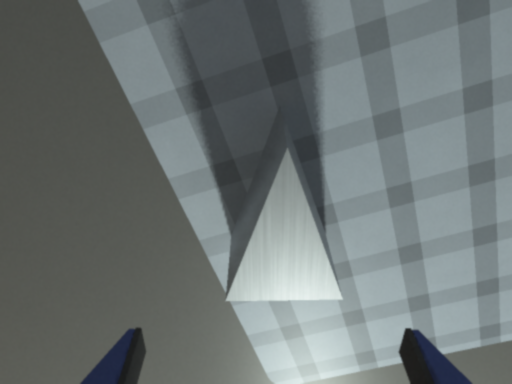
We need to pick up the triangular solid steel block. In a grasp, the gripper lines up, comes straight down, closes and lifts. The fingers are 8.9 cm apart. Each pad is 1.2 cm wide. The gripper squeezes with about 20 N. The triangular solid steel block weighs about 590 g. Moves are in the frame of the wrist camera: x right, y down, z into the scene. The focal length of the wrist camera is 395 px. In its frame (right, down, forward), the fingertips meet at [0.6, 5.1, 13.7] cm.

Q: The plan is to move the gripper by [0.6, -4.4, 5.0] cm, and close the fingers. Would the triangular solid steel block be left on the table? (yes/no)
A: no
